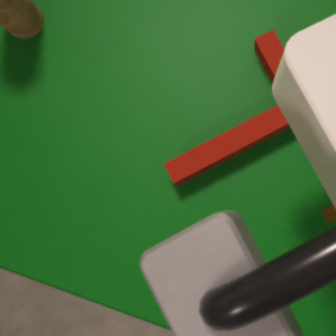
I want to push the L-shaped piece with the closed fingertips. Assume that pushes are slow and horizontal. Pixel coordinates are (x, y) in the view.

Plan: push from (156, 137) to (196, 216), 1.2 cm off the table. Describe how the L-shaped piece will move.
It slides, and turns counterclockwise by about 30° (seen from above).
